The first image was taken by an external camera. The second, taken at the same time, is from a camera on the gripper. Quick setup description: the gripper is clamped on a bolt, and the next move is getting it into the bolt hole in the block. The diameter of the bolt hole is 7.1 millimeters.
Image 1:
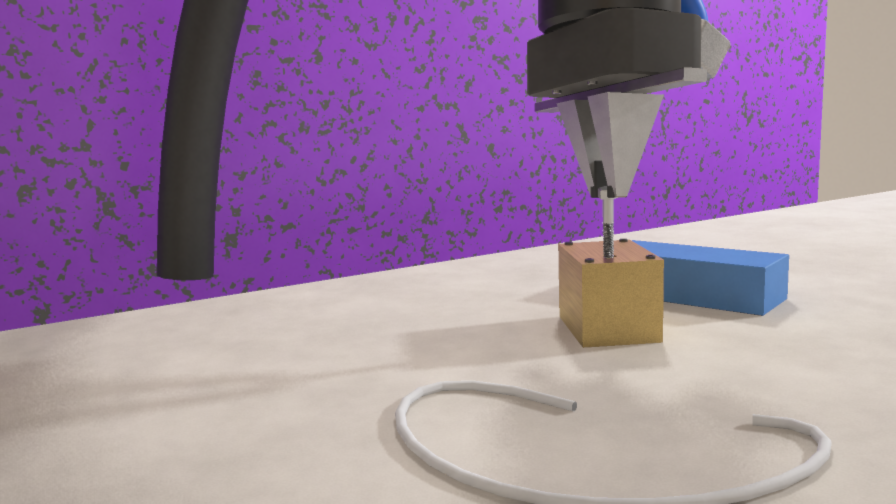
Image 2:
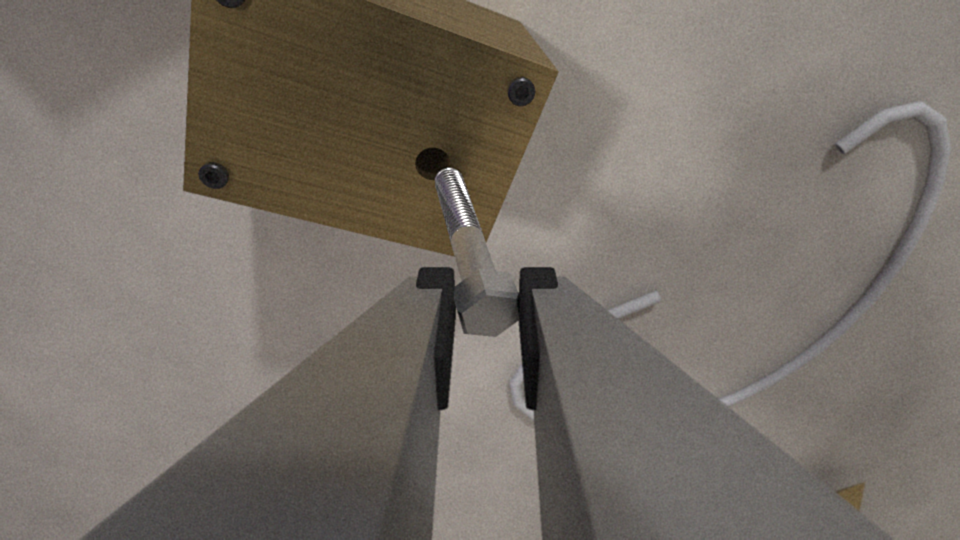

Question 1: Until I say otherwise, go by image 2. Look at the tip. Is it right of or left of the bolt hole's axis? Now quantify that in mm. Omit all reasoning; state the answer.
3 mm right
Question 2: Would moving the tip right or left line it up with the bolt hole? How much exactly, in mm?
3 mm left
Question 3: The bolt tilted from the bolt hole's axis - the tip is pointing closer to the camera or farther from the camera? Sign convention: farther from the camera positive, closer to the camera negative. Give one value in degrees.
-5
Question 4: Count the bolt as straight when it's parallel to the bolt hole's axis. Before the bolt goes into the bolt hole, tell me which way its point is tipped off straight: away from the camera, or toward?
Toward
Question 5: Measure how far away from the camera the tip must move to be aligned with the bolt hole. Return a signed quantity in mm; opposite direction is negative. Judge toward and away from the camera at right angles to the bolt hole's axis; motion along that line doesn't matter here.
-3
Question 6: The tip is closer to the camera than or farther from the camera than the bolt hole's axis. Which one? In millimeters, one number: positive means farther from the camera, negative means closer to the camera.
3
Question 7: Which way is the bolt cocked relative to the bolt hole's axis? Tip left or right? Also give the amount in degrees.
7° left
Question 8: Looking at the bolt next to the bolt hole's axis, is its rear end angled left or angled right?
right
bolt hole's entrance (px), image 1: [610, 256]
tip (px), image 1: [608, 256]
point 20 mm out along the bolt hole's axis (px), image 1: [610, 220]
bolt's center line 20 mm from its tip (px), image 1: [608, 222]
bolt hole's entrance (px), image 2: [433, 164]
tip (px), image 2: [448, 180]
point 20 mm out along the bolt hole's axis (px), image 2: [435, 213]
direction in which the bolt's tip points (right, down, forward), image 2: [-0.22, -0.64, 0.74]
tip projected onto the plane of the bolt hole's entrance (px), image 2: [448, 178]
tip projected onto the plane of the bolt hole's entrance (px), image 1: [608, 257]
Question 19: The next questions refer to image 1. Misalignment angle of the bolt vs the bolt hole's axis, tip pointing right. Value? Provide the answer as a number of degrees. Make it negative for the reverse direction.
0
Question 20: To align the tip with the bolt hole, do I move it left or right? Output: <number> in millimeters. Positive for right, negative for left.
1
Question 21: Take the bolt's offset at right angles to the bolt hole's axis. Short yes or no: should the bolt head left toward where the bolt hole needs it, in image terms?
No
